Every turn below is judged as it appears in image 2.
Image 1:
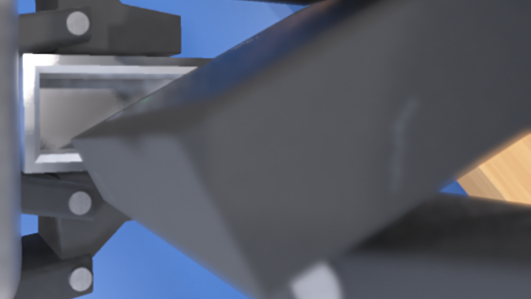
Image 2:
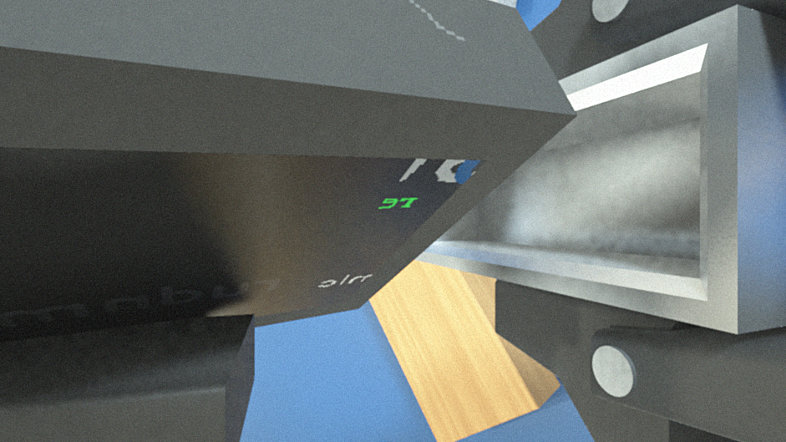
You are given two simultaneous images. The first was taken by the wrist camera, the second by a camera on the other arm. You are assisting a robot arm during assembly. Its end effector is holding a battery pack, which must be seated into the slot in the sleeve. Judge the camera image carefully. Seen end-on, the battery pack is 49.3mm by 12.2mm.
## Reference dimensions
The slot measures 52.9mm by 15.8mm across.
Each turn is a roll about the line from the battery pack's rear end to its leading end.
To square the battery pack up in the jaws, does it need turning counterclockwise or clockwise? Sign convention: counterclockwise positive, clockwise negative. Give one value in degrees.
-28

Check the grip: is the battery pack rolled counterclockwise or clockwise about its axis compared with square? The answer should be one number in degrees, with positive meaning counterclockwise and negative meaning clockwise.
28
